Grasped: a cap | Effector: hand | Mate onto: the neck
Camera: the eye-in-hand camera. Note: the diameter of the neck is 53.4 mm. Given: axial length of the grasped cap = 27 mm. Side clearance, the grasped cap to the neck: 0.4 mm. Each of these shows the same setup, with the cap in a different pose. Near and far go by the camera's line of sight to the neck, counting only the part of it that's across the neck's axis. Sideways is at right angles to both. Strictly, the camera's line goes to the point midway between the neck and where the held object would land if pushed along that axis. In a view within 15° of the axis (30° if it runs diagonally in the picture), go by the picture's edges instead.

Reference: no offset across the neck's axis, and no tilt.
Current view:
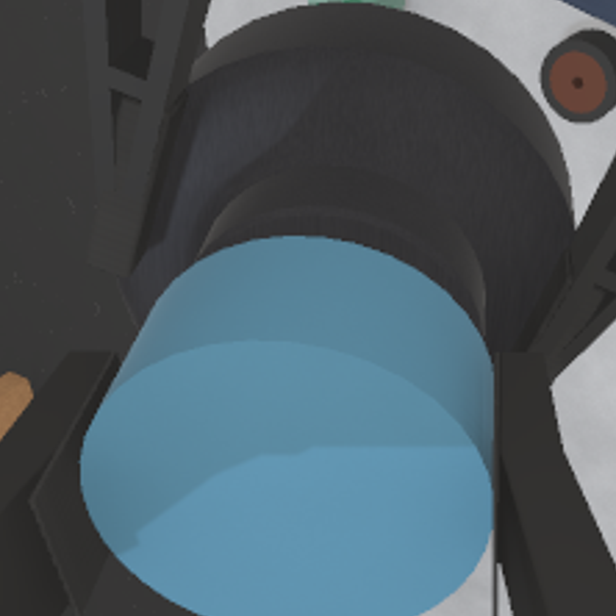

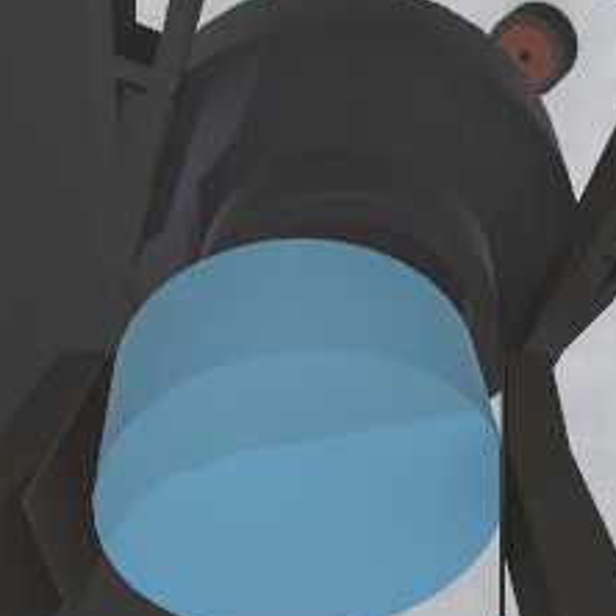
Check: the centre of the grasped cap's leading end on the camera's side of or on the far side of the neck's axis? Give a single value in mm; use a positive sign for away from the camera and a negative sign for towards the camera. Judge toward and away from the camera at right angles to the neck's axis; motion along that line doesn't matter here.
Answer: +3
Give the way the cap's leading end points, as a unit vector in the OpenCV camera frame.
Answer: [-0.21, -0.63, 0.75]

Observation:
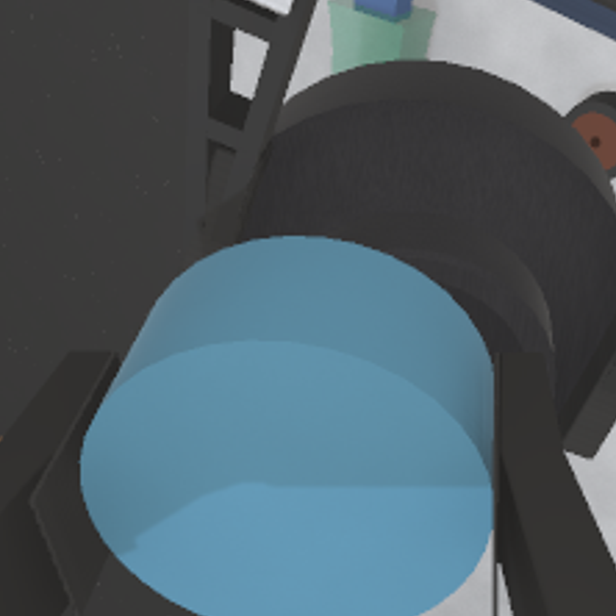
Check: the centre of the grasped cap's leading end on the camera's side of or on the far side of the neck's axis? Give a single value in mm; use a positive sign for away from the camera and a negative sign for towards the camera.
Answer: -4
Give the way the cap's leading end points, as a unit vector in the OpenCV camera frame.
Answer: [-0.01, -0.60, 0.80]

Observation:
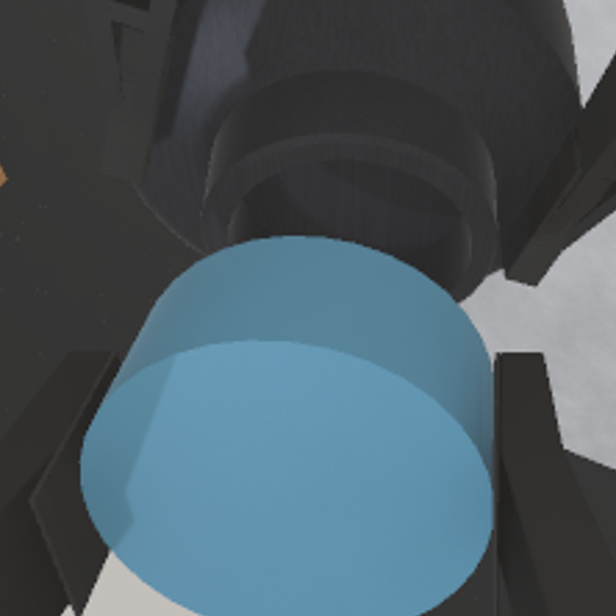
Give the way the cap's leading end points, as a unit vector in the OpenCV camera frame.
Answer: [-0.01, -0.60, 0.80]

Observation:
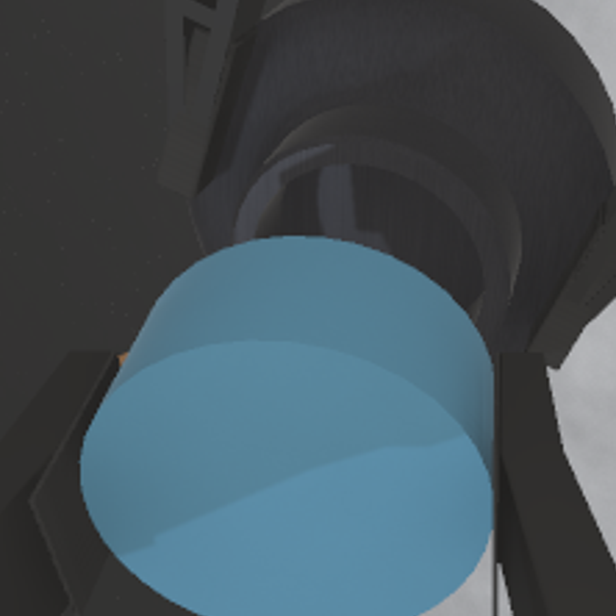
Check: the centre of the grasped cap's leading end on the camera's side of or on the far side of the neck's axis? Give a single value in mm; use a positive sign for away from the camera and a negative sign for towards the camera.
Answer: +5
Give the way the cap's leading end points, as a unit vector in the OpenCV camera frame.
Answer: [-0.01, -0.60, 0.80]

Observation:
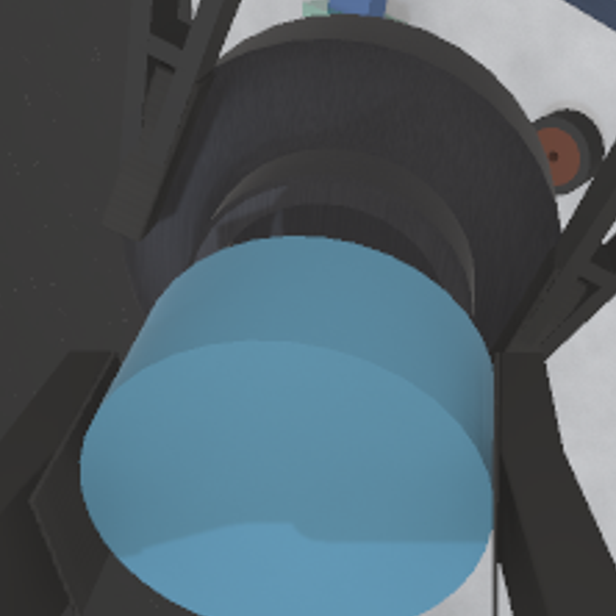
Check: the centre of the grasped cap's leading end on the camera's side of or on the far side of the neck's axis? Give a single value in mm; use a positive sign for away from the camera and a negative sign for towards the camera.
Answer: +1
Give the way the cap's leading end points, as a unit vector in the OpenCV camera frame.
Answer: [-0.01, -0.60, 0.80]

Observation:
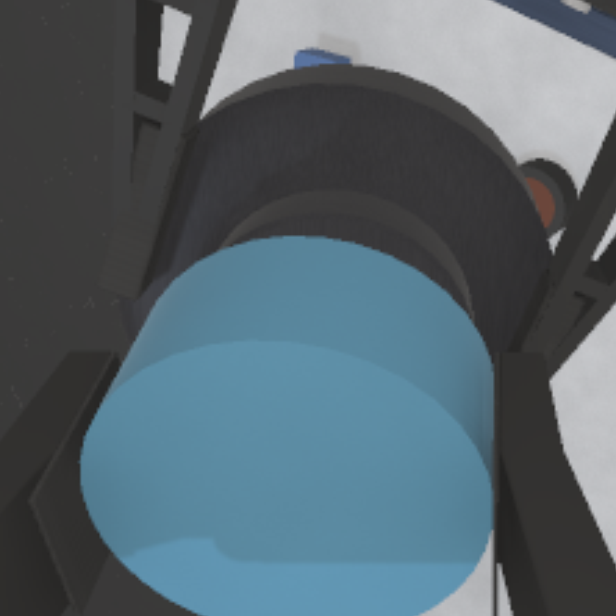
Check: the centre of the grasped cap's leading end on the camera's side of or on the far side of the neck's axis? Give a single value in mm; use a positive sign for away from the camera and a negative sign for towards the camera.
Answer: -3
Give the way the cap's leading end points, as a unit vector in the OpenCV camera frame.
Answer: [-0.01, -0.60, 0.80]

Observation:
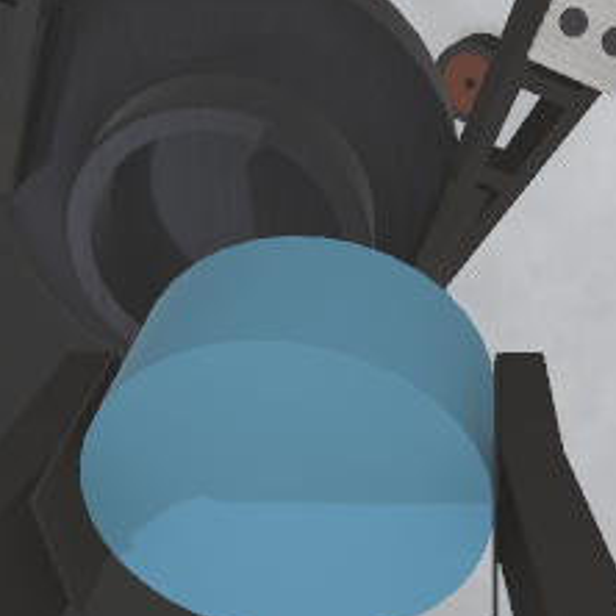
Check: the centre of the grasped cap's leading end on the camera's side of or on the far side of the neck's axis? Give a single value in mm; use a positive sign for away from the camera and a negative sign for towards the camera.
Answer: +8
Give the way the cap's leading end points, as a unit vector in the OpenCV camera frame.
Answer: [-0.01, -0.60, 0.80]
